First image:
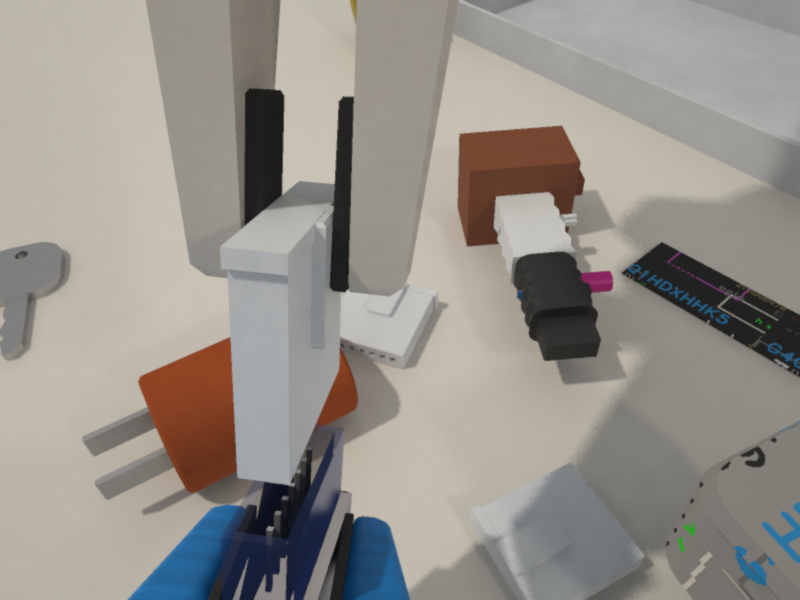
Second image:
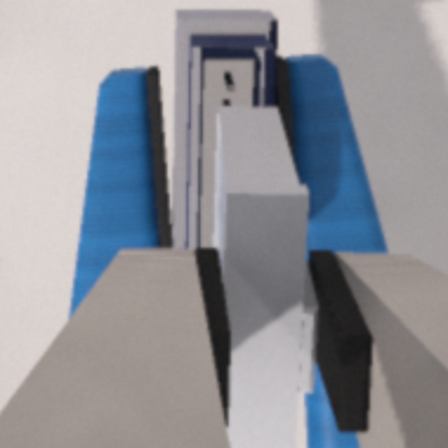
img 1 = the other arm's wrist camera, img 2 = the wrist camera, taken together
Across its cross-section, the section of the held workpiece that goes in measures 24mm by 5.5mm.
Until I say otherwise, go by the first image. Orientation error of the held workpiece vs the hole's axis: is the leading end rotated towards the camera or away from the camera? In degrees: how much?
away, 6°
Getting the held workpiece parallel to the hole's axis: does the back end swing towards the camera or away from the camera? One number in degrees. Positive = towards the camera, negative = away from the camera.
-6
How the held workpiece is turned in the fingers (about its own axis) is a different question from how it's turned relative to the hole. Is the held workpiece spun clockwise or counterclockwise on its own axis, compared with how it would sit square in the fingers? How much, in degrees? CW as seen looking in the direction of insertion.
0°
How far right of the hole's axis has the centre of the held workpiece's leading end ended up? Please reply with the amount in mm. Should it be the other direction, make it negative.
0
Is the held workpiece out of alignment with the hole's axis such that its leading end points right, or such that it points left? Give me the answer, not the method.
right
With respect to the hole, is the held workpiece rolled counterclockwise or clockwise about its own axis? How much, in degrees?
0°
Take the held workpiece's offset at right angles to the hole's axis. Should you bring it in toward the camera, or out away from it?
Out away from it
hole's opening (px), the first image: x=292, y=474
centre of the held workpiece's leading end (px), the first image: x=295, y=418
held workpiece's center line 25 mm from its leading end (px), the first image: x=294, y=216
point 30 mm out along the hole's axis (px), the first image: x=299, y=246
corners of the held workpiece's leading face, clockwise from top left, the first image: x=299, y=366, x=339, y=371, x=289, y=487, x=237, y=480
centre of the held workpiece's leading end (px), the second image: x=242, y=225
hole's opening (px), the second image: x=229, y=176
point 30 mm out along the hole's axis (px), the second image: x=249, y=265
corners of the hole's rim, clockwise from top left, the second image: x=204, y=59, x=261, y=60, x=254, y=288, x=198, y=287
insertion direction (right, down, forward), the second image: [0.05, -0.20, 0.98]
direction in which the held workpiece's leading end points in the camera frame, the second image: [0.06, -0.30, 0.95]
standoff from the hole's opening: 10 mm
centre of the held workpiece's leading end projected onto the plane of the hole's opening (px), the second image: x=236, y=200
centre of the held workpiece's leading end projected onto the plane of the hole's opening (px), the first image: x=293, y=486
